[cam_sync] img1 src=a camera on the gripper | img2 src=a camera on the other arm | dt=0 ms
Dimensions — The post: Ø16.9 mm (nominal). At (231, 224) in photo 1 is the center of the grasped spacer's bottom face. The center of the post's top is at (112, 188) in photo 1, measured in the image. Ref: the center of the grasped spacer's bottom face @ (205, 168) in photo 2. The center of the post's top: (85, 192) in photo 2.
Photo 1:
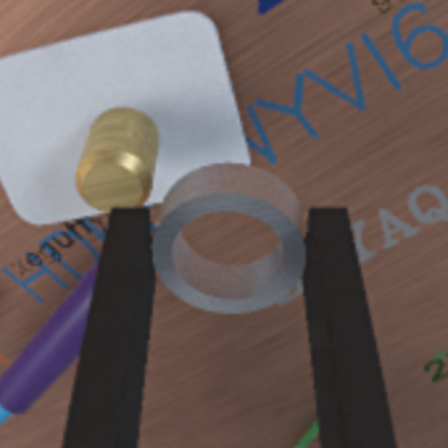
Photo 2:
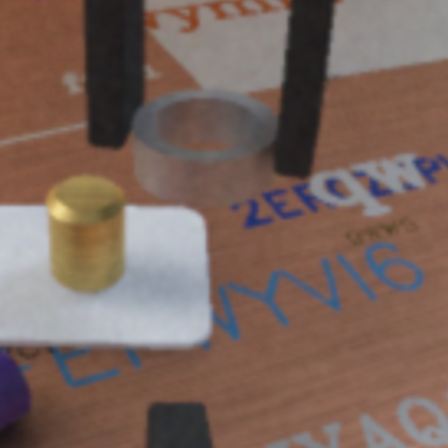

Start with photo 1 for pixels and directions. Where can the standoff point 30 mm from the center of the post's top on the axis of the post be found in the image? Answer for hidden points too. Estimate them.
(89, 286)
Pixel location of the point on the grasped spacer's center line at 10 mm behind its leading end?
(228, 256)
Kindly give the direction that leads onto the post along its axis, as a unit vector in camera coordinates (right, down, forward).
[-0.01, -0.57, 0.82]
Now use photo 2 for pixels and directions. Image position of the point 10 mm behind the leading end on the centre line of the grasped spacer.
(205, 124)
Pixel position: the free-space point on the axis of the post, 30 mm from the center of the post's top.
(82, 67)
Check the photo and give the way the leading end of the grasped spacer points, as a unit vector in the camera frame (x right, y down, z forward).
[0.08, 0.72, 0.68]
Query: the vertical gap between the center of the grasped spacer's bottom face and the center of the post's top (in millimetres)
11.2
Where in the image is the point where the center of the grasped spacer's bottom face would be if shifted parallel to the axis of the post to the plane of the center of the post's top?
(202, 213)
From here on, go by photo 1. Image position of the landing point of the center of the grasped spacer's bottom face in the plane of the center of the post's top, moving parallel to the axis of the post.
(231, 191)
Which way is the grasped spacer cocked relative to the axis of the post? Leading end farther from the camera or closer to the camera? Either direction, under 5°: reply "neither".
neither
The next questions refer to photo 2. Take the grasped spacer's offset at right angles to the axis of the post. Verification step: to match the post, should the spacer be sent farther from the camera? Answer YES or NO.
YES
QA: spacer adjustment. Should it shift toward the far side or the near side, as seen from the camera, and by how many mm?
Far side, 6.2 mm
